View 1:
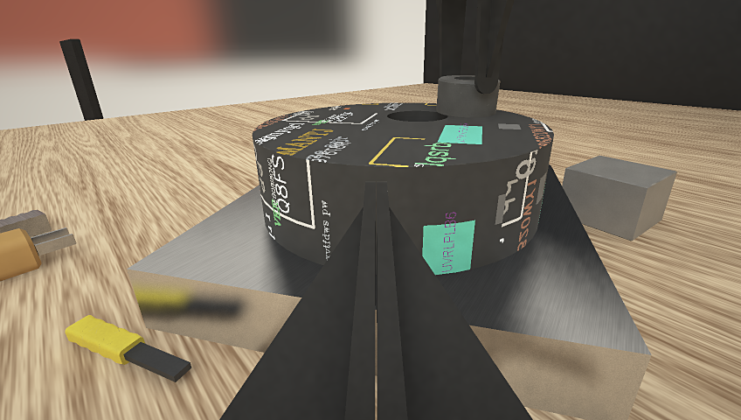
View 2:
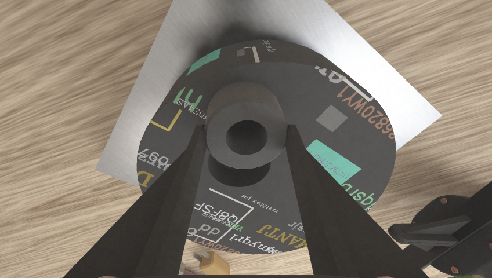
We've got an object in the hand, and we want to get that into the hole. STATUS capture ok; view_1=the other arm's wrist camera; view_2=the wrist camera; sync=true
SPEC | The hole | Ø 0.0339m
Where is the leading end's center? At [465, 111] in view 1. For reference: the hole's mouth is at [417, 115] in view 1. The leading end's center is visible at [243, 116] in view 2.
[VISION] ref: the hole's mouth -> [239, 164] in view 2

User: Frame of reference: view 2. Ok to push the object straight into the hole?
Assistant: Not yet. Swing the object's rear end 2 degrees to the left, pivoting on its leading end. Move the object 3 mm to the left and 30 mm away from the viewer. Then guide it straight in.
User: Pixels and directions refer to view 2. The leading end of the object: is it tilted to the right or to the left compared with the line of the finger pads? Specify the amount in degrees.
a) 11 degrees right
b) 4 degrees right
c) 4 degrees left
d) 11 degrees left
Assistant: c
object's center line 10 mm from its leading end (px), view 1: [467, 93]
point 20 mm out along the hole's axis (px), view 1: [418, 78]
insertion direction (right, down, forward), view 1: [0.01, 0.92, 0.40]
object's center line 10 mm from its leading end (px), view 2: [245, 127]
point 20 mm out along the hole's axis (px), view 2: [239, 192]
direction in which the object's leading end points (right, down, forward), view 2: [-0.07, -0.56, 0.83]
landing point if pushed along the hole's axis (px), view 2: [243, 115]
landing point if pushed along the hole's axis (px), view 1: [465, 112]
